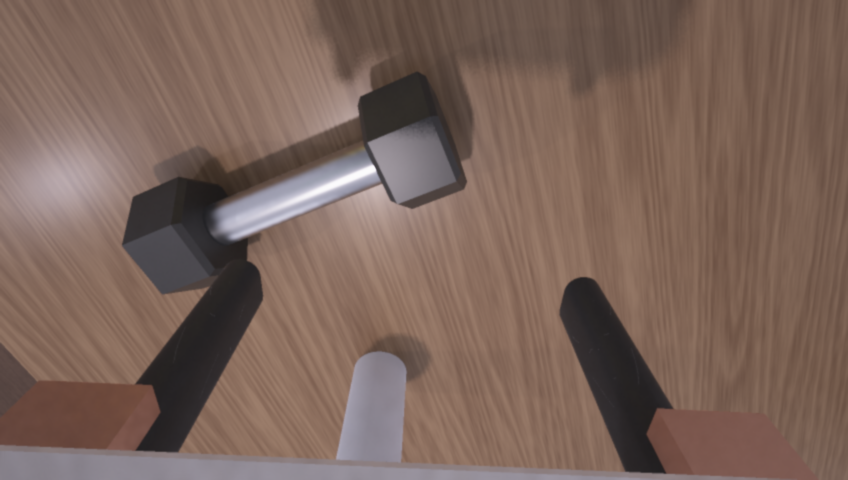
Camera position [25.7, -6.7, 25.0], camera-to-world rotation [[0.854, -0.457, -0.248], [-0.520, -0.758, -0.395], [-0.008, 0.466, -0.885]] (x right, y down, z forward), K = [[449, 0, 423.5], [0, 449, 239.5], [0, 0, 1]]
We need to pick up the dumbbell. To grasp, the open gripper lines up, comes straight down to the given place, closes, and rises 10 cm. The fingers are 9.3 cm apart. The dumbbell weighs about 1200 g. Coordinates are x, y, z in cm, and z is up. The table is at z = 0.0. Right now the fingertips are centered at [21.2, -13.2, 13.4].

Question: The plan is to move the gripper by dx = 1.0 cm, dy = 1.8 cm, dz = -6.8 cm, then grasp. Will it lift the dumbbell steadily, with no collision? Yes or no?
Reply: No

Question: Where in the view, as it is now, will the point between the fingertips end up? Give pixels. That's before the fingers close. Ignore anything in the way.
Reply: [414, 160]
